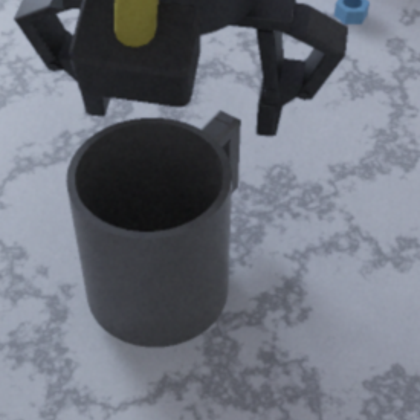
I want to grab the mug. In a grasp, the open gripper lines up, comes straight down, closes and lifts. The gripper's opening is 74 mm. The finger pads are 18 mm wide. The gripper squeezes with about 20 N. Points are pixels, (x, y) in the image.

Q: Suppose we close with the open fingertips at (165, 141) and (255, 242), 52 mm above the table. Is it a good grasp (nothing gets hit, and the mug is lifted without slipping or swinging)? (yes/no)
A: yes
